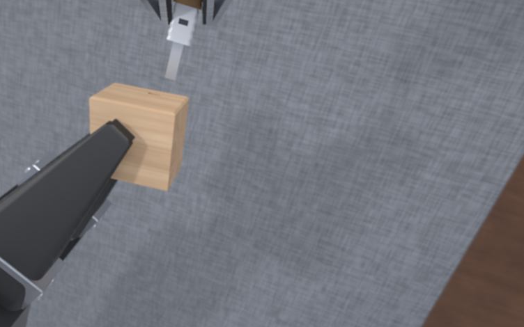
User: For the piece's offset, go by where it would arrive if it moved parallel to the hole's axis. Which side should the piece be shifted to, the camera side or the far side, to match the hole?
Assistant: The camera side, 19.2 mm.

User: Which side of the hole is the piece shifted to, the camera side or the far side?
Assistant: The far side, 19.2 mm.

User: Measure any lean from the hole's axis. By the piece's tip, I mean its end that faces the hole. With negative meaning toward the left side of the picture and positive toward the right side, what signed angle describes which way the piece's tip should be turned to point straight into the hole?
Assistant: +8.3°

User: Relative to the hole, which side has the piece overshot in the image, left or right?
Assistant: Right
